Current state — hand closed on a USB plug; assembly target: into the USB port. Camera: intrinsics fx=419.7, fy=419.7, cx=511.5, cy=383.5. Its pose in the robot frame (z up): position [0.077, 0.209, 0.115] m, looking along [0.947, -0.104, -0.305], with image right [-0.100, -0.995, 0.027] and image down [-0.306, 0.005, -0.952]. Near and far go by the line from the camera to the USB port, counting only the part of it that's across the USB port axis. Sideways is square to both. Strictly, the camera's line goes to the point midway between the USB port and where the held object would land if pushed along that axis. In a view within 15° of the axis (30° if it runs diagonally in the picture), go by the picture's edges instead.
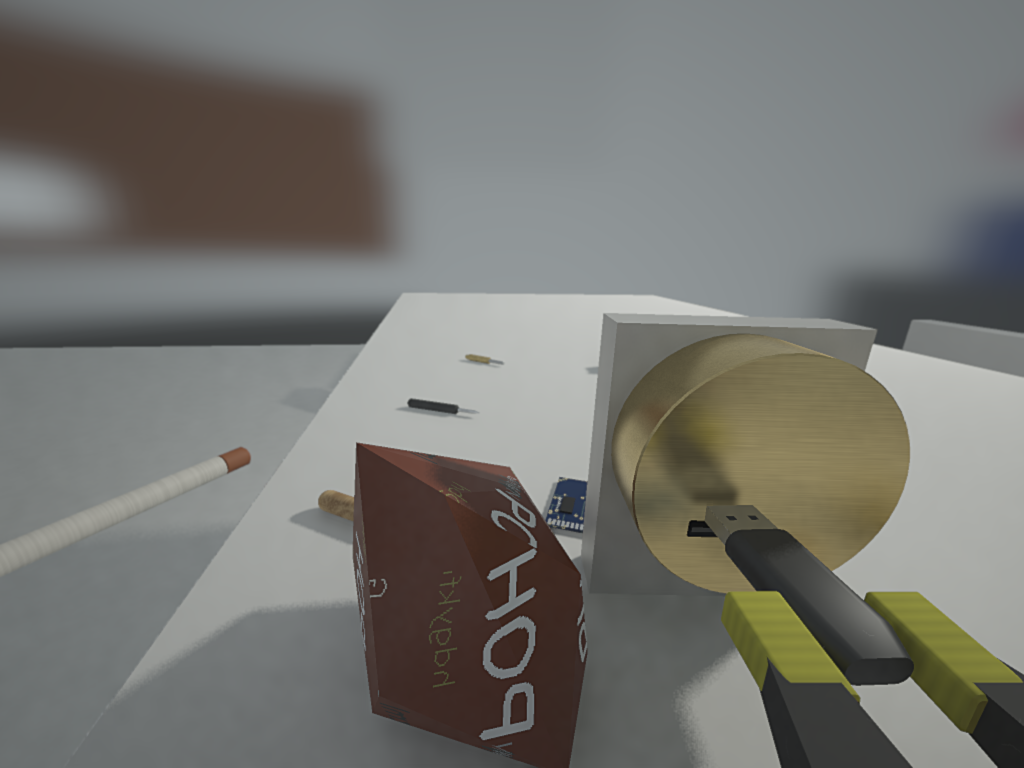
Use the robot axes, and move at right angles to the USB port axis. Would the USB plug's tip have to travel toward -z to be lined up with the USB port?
yes
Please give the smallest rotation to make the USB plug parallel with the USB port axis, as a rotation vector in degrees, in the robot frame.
[0, -2, -2]
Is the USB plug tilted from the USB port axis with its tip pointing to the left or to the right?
left
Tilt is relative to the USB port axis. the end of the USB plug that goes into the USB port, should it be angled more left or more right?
right
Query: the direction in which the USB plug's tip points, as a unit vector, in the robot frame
[1.00, -0.06, -0.04]
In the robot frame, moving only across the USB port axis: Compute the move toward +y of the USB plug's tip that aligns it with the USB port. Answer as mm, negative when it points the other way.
1.4
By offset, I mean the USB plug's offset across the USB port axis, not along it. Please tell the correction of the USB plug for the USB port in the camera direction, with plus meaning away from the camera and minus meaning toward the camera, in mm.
+4.8 mm
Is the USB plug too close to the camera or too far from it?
Too close
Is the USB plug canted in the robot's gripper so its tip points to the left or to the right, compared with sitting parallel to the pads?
left
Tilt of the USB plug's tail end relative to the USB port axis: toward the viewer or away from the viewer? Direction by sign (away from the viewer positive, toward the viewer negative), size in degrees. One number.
-1
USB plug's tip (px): (728, 512)
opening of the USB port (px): (711, 529)
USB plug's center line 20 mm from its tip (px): (779, 567)
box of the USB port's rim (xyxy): [686, 520, 737, 538]
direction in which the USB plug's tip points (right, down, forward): [-0.04, -0.27, 0.96]
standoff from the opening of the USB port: 3.4 mm
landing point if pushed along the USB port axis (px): (721, 504)
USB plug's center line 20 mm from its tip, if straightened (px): (775, 570)
